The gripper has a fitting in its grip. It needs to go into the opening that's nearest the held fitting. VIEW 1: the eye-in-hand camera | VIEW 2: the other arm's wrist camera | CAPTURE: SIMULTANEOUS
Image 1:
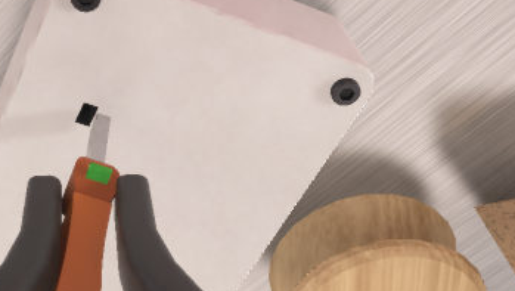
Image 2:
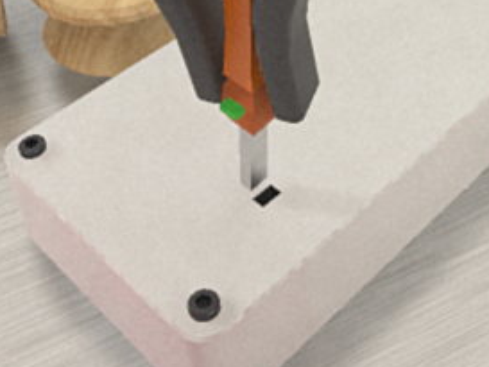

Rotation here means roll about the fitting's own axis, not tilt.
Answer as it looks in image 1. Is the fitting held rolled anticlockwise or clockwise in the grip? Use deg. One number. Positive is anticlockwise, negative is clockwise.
-18.5
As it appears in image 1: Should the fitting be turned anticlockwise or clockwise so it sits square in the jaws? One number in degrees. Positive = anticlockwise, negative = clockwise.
18.5
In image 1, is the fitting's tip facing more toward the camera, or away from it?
away
